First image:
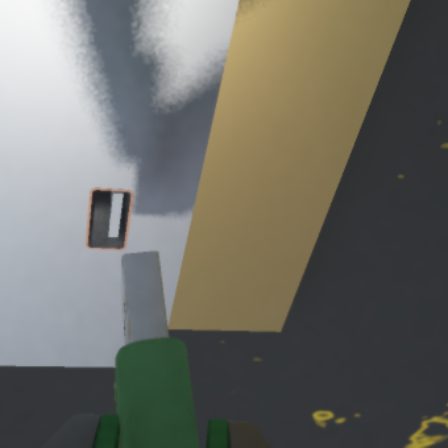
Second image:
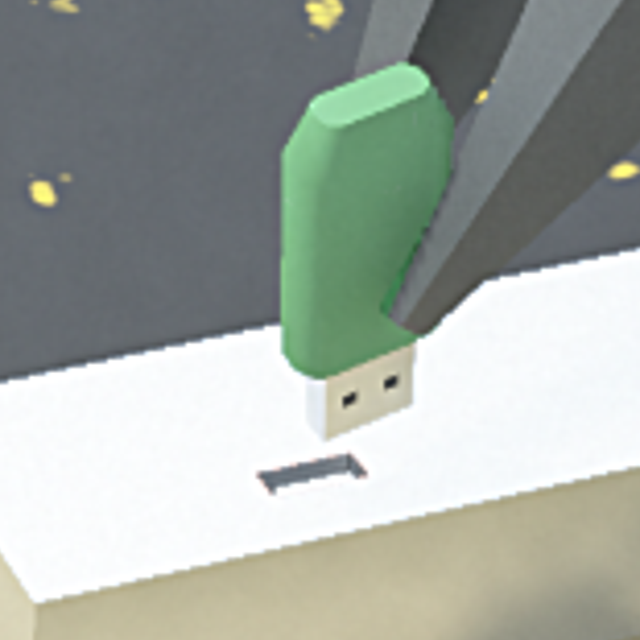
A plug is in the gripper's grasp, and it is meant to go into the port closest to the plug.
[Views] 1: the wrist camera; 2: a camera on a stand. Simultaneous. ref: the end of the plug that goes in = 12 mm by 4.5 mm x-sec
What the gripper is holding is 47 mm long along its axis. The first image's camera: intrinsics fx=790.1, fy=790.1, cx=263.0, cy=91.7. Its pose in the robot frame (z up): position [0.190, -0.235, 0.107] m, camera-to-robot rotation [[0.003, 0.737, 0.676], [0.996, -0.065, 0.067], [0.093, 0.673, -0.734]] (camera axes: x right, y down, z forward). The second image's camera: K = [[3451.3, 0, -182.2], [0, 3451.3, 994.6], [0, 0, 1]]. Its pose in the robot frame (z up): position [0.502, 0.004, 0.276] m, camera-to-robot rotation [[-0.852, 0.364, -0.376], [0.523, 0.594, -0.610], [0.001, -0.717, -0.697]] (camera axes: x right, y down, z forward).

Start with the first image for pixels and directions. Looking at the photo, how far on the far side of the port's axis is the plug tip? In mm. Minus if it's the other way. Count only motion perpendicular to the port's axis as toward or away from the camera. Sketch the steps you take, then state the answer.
The first image: tip at (138, 272), port at (108, 220)
The second image: tip at (359, 414), port at (312, 474)
Let g be the gap along the axis, d the offset away from the first image's camera, and s the offset to the right in the first image
s ≈ 4.2 mm
In the first image it looks 6.5 mm out along the axis: 0.78 g + 0.62 d - 0.01 s = 6.5
In the second image it looks 7.3 mm out along the axis: 0.82 g - 0.31 d - 0.48 s = 7.3
Solving: g = 10.4 mm, d = -2.5 mm
Final answer: -2.5

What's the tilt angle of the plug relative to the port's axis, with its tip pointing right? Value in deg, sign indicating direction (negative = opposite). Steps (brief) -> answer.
Tip at (138, 272)
10 mm back along its center line: (146, 349)
If it were straight, that would be at (136, 344)
The difference has a component of 10.5 px right
At about 8.48 px/mm, that's 10.5 / 8.48 = 1.2 mm
Its back end leans asin(1.2 / 10) = 7° that way, so its tip points left
Final answer: -7

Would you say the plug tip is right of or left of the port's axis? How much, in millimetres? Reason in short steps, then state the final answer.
Tip at (138, 272), port at (108, 220)
Gap along the axis ≈ 10.5 mm
Pushed straight in, it lands at (140, 208)
Its miss has a component of 31.1 px right
Scale that way ≈ 7.35 px/mm
Offset = 31.1 / 7.35 = 4.2 mm
Final answer: 4.2 mm right

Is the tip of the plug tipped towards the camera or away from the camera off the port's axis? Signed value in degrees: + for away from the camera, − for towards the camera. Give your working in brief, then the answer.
Tip at (138, 272)
10 mm back along its center line: (146, 349)
If it were straight, that would be at (136, 344)
The difference has a component of 7.4 px away from the camera
At about 4.43 px/mm, that's 7.4 / 4.43 = 1.7 mm
Its back end leans asin(1.7 / 10) = 10° that way, so its tip points towards the camera
Final answer: -10

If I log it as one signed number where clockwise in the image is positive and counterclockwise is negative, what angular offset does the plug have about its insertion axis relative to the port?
-4°

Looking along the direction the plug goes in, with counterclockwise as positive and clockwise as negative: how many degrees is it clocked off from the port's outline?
4°

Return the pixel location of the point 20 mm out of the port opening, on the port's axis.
(100, 352)

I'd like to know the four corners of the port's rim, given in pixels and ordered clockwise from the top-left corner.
(92, 189), (131, 191), (123, 248), (87, 247)

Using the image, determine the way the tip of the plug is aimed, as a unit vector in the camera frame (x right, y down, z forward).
[-0.19, -0.79, 0.59]

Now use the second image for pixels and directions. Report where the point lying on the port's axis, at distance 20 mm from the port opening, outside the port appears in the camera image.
(329, 329)

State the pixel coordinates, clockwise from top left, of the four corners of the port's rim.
(254, 473), (350, 451), (370, 475), (272, 497)

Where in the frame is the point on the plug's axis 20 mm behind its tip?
(363, 285)

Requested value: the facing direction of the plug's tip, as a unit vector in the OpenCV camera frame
[0.10, 0.58, 0.81]

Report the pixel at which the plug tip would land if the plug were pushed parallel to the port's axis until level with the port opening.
(349, 489)

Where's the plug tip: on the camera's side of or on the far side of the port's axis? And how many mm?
2.1 mm to the camera's side

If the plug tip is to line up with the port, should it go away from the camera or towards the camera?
Away
